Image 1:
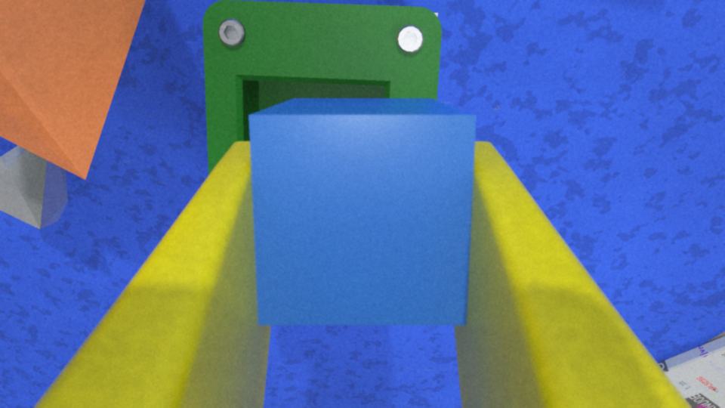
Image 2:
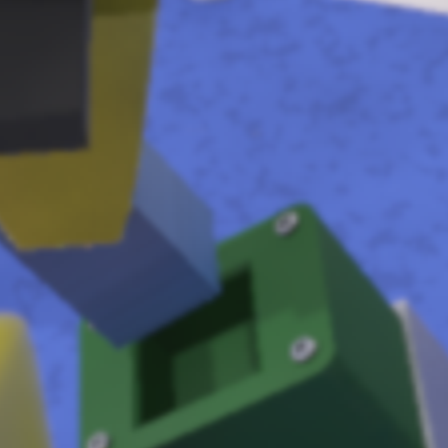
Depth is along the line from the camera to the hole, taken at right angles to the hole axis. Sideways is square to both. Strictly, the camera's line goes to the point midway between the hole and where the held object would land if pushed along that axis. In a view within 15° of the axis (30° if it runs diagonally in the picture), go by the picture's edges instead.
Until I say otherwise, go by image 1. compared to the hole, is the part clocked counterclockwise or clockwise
counterclockwise
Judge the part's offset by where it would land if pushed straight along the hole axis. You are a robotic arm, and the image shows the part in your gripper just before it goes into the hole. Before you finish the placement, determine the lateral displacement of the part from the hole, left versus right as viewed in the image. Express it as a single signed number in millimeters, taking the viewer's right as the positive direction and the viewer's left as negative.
+10 mm
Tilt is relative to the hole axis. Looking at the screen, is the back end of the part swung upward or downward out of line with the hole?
upward
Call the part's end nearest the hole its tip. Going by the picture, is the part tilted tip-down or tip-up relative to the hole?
tip-down
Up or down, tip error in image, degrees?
Down 2°
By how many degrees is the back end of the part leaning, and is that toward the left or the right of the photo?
4°, toward the right.
